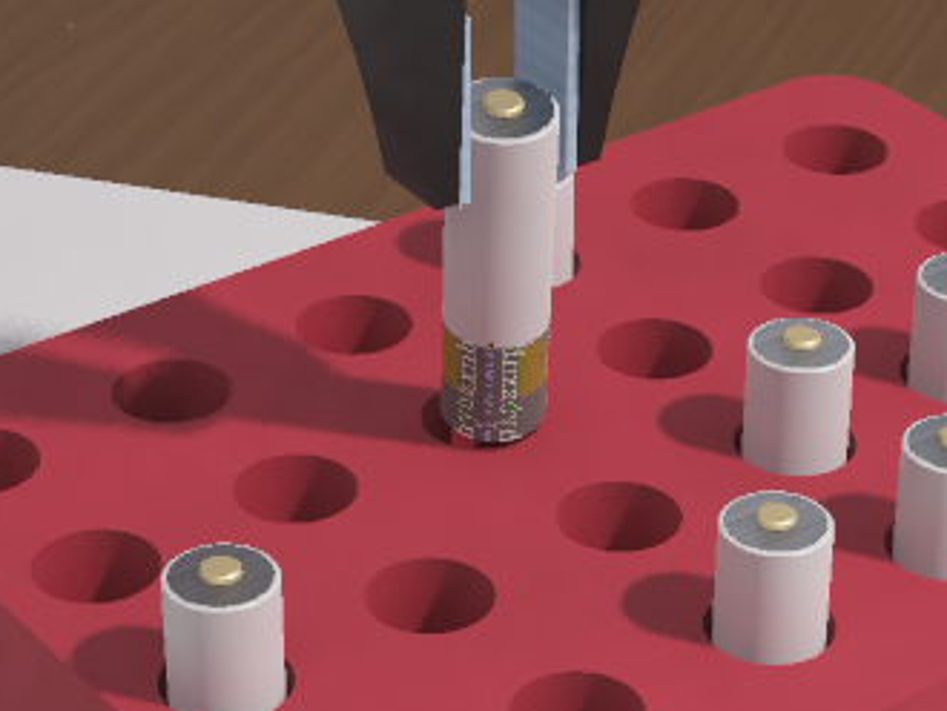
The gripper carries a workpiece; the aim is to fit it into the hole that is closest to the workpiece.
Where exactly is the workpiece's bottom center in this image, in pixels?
(493, 409)
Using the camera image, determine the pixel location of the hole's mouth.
(480, 416)
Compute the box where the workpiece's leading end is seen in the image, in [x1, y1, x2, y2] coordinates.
[440, 375, 545, 443]
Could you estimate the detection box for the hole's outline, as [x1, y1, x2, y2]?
[419, 384, 541, 449]
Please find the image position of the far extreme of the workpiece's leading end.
(493, 375)
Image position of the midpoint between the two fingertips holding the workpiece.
(492, 172)
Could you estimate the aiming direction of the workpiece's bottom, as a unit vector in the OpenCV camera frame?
[-0.04, 0.73, 0.68]
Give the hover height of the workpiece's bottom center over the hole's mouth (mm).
3 mm
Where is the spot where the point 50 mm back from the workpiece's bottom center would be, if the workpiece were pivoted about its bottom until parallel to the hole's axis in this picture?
(494, 76)
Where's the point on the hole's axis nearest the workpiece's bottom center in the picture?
(480, 398)
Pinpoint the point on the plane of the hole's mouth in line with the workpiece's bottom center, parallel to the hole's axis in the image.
(493, 426)
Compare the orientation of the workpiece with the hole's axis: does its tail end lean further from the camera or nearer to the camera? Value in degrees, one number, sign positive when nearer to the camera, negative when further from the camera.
9
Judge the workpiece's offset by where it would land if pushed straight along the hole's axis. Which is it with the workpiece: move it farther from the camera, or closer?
Move it farther from the camera, 3 mm.
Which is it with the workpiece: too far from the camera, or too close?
Too close to the camera, 3 mm.
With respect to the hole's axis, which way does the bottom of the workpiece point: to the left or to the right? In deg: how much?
left, 1 degree
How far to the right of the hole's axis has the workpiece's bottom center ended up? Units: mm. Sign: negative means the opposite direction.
2
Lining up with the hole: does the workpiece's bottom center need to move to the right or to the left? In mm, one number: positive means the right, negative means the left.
-2
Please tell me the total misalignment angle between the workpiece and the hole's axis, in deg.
9 degrees
